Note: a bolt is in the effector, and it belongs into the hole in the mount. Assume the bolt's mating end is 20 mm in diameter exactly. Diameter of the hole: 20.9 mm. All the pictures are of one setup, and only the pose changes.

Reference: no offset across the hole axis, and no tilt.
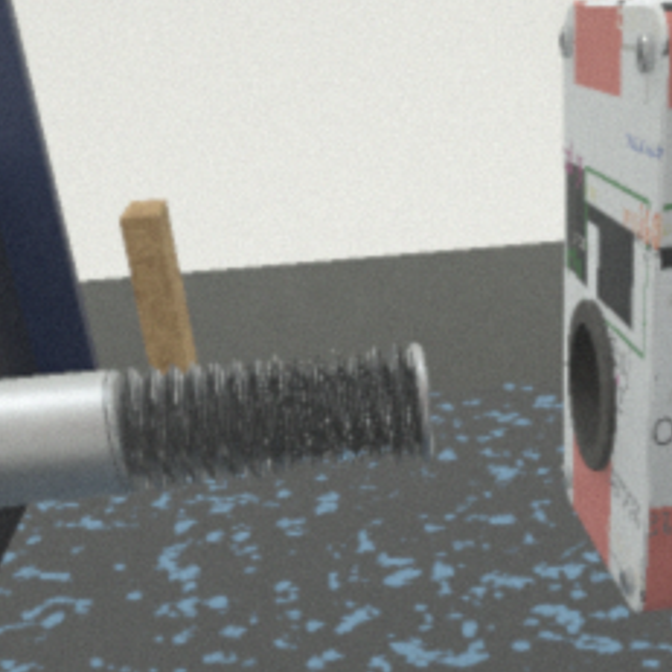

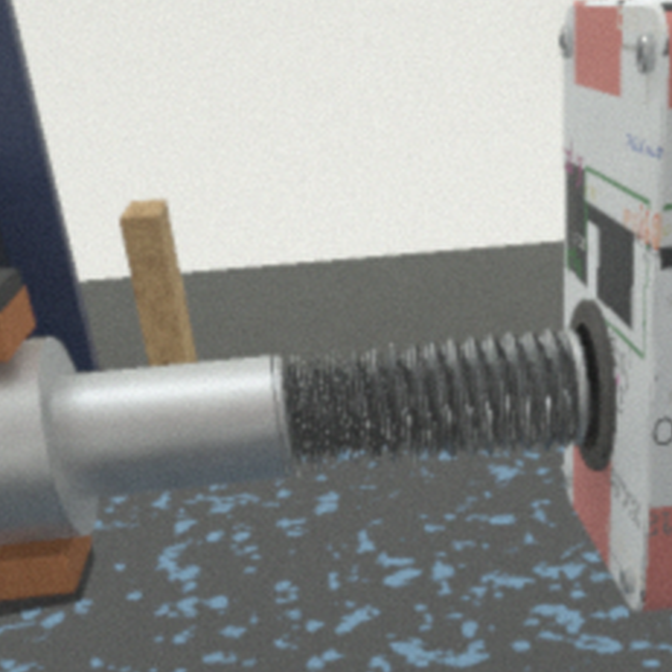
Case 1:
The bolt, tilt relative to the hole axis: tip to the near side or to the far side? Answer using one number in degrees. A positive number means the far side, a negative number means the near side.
0
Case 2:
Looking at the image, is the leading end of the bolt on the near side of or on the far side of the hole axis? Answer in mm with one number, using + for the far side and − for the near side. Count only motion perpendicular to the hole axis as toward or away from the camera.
-0.2
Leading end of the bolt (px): [576, 387]

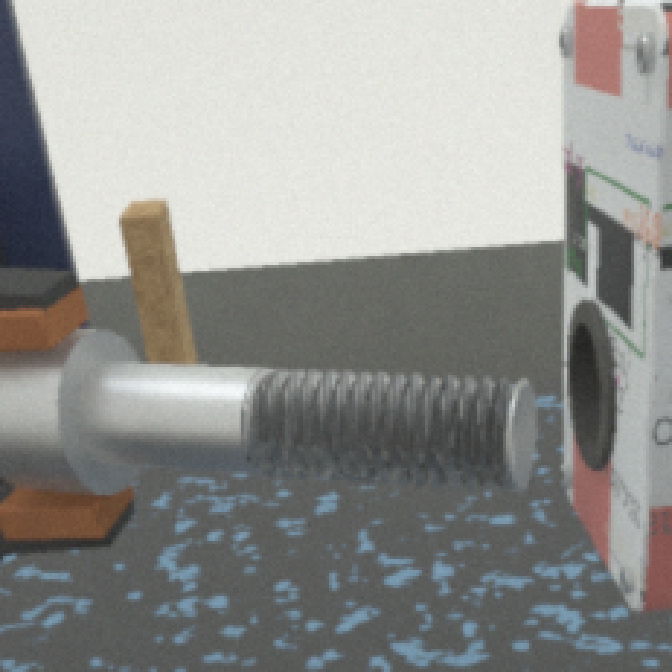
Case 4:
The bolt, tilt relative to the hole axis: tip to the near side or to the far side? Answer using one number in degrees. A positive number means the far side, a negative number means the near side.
-22
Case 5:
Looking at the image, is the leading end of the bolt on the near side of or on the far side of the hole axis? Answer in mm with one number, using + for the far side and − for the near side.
+6.2
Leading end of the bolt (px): [525, 436]

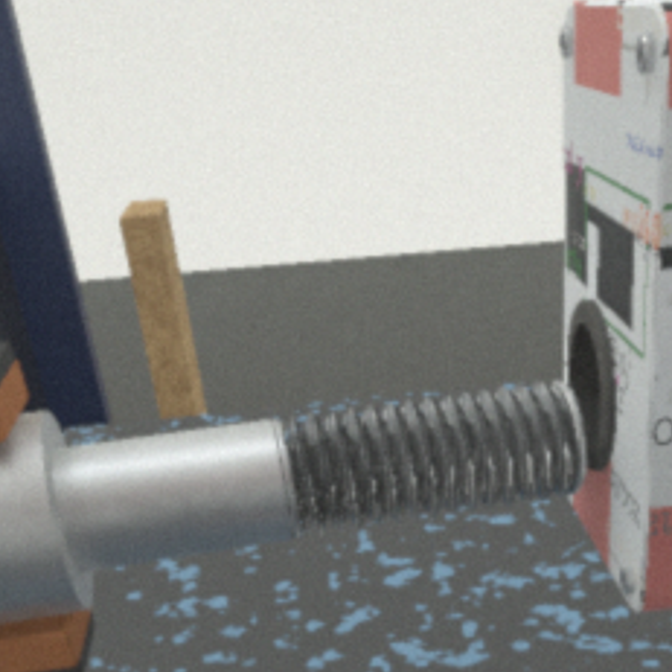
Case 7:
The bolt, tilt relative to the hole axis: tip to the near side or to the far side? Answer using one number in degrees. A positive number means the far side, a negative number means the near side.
+5
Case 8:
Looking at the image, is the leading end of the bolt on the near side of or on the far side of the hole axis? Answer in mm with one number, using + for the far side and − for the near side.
+2.3
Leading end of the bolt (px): [569, 437]

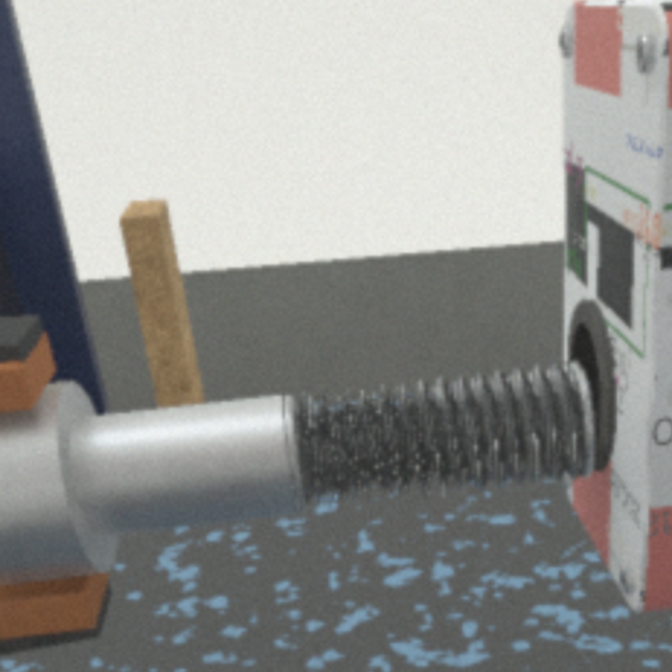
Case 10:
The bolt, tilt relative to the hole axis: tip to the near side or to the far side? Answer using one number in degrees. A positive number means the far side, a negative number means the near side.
-2
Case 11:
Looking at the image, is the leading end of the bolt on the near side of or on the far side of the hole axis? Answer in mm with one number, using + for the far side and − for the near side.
+0.5
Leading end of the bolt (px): [583, 420]

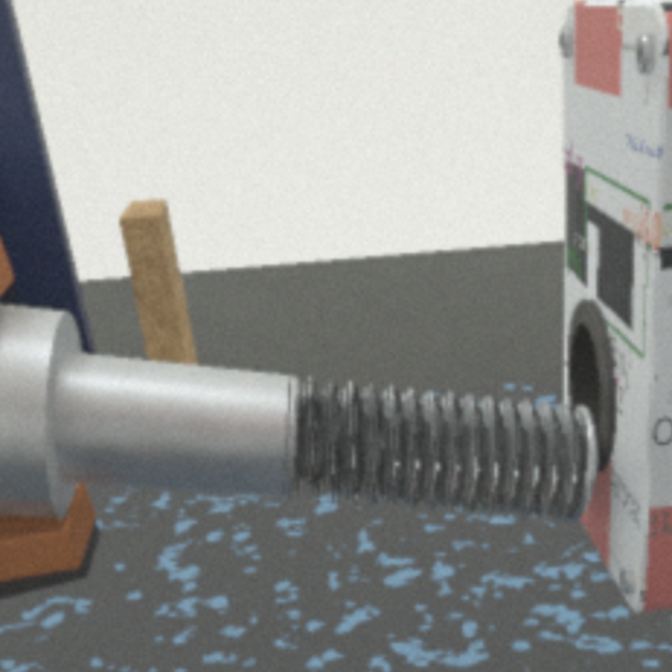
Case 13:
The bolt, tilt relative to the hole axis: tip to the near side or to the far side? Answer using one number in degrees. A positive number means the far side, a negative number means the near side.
+4
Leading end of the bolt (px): [580, 465]

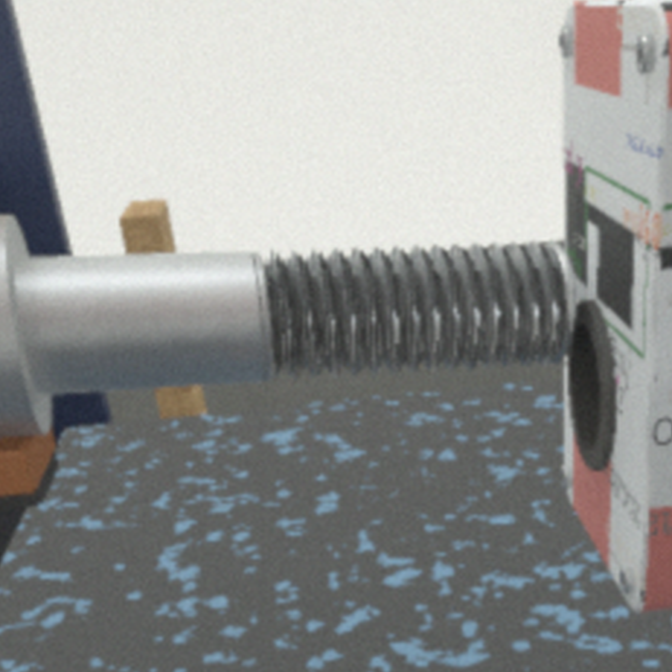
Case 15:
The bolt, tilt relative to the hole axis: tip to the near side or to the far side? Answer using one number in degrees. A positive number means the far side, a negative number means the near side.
+7
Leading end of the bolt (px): [557, 303]
